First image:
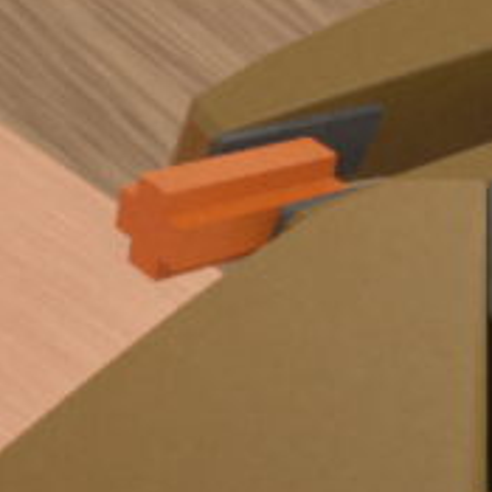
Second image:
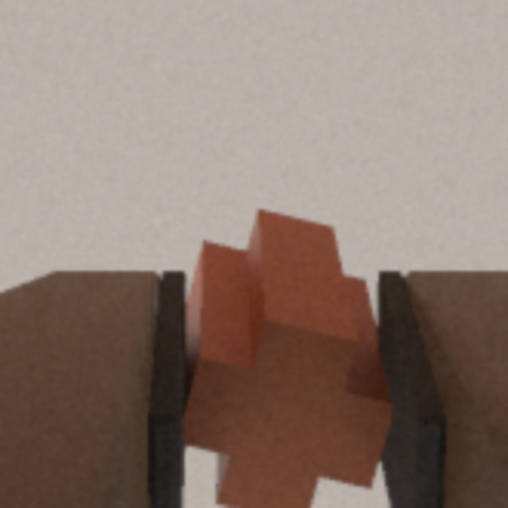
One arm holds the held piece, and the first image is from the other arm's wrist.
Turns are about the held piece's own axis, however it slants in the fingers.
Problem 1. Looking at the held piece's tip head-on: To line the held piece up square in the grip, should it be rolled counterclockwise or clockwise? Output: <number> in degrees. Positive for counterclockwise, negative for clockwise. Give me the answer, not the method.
-14
